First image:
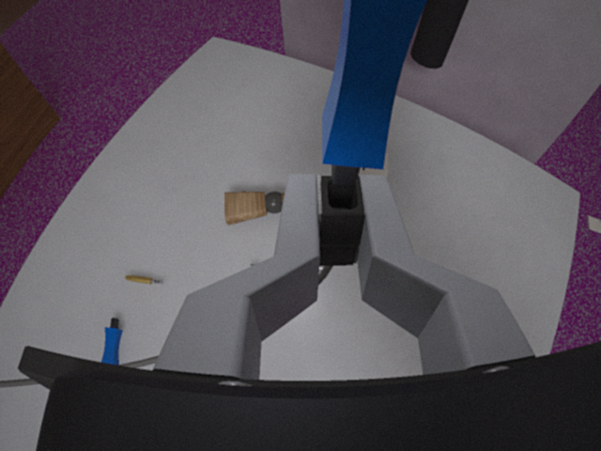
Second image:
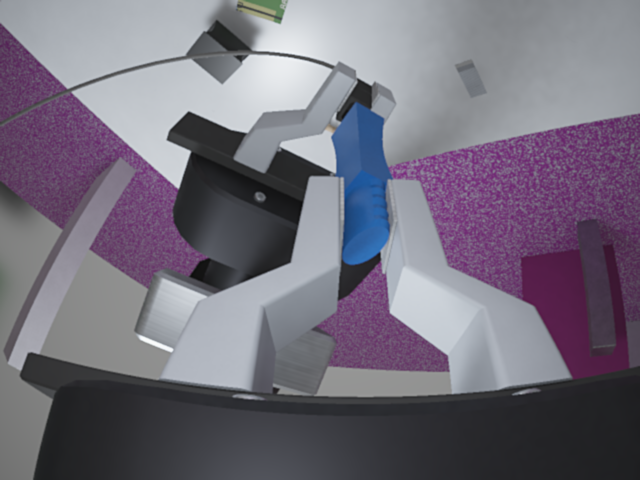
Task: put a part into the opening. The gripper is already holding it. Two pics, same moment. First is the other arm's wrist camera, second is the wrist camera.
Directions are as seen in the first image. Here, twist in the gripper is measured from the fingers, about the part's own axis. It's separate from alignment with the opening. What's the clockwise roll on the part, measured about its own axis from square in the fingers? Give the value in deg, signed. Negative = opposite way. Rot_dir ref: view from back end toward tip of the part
30
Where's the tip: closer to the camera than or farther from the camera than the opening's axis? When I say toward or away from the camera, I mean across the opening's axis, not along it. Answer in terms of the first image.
farther
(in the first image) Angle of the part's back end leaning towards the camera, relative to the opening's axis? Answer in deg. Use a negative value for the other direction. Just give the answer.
-1
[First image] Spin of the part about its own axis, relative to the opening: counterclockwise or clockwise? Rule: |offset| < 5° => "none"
none
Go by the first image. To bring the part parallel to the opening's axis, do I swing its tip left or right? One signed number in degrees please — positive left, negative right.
-4
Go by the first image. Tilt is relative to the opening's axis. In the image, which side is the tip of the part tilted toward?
Left
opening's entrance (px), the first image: (342, 193)
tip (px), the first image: (342, 177)
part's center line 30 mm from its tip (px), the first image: (367, 55)
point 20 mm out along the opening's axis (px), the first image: (350, 122)
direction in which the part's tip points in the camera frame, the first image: [-0.07, 0.60, 0.80]
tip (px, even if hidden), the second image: (356, 112)
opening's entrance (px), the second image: (353, 113)
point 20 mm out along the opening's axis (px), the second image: (351, 140)
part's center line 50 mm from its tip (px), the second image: (362, 202)
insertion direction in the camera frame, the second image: [0.10, -0.73, 0.68]
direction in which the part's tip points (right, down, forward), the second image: [0.03, -0.75, 0.66]
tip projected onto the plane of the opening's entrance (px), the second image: (356, 109)
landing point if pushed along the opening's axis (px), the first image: (341, 186)
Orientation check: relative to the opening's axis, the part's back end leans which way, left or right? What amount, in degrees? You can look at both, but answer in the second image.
right, 4°
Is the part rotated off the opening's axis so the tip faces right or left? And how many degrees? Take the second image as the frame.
left, 4°
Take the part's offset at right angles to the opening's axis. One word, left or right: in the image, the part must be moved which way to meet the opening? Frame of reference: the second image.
left
